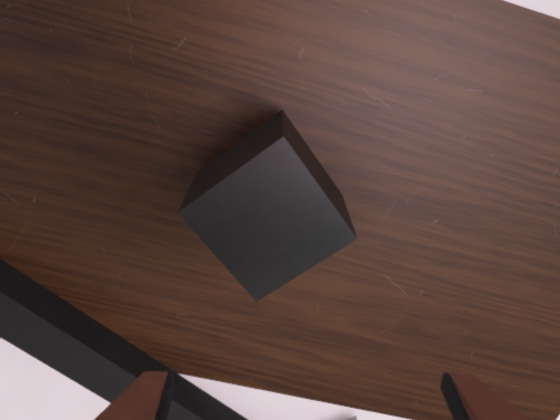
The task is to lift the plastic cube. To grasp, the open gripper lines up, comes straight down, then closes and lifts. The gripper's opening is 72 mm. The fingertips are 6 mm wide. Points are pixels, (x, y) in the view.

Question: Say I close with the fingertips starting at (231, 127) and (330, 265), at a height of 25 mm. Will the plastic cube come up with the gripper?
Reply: Yes.
